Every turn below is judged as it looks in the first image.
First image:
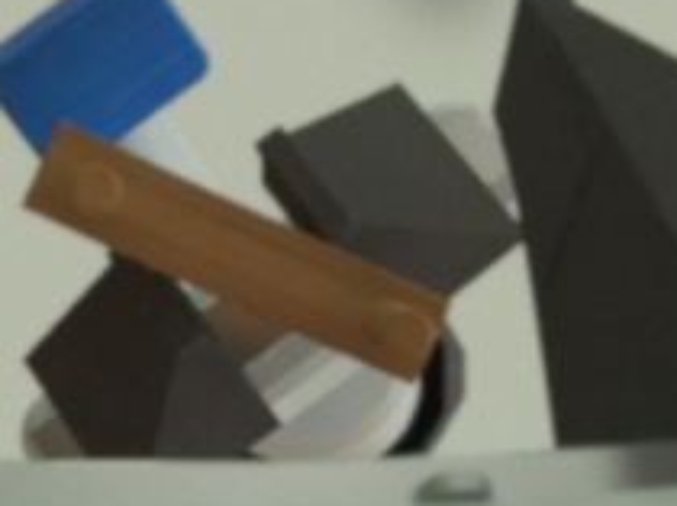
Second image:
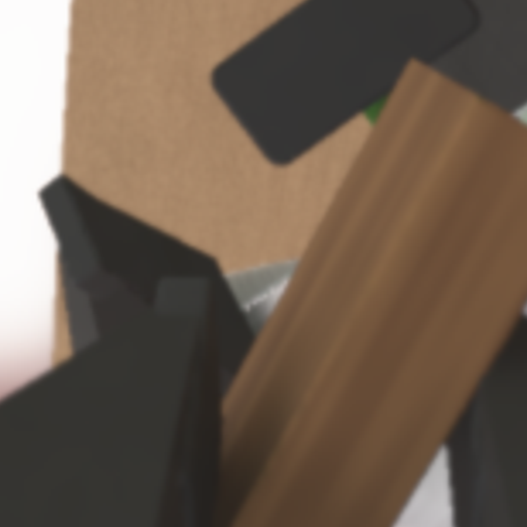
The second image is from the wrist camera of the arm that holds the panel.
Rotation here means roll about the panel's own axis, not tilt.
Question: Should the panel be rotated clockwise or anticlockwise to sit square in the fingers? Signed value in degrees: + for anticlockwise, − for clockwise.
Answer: -28.5
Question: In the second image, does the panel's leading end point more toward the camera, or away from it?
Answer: away
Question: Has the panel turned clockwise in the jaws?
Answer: no
